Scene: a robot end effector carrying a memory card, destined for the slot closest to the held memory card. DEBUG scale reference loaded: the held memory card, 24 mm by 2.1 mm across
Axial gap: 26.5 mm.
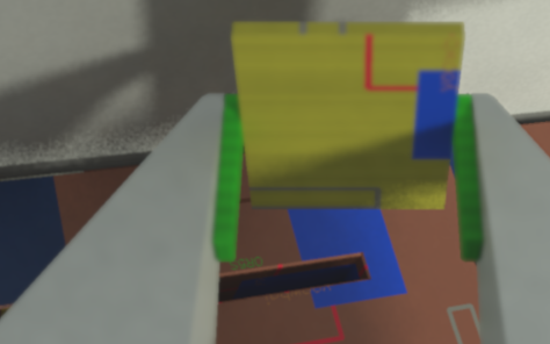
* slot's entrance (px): (284, 278)
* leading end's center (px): (348, 203)
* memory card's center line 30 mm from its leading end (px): (348, 41)
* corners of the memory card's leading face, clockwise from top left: (253, 196), (443, 196), (443, 210), (252, 210)
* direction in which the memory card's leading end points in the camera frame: [0.00, 0.61, 0.79]
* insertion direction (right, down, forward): [-0.29, 0.51, 0.81]
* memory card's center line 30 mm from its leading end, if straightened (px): (432, 71)
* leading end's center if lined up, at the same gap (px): (336, 193)
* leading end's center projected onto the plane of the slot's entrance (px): (294, 287)
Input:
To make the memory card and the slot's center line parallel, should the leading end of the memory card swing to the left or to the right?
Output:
left
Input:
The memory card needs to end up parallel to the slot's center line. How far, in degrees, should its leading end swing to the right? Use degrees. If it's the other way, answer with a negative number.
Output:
-17
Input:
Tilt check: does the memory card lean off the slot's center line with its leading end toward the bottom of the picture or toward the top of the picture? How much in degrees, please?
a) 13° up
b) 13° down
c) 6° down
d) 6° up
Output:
c
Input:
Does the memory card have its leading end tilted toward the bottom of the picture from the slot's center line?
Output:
yes
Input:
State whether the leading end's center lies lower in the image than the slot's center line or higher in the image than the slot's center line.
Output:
lower
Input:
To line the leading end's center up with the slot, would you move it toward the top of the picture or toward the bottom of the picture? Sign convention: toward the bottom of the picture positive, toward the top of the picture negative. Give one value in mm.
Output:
-1.2
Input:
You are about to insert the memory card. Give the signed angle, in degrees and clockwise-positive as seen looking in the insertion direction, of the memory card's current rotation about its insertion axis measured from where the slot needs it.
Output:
+17°
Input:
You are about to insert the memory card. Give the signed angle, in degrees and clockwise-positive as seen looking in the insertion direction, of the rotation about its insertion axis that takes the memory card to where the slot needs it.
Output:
-17°
